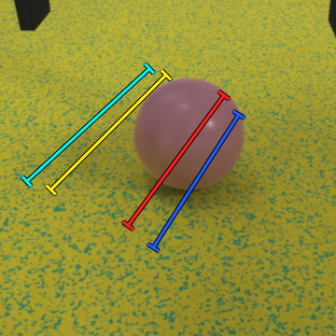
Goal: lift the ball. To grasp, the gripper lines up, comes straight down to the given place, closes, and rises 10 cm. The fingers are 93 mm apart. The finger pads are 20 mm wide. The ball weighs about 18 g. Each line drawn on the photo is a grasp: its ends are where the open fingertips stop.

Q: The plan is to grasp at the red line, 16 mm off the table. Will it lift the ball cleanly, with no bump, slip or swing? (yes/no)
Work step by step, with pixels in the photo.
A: Open fingertips: (128, 225) and (223, 95)
Way in: clear.
The fingers overlap it by 23 mm from their tips.
Width at the pads: 37 mm
Once gripped, the pads press on it head-on.
Weight: about 18 g
Center of mass: (189, 133), 1 mm horizontally from the middle of where it's gripped
The pads can hold that.
Answer: yes
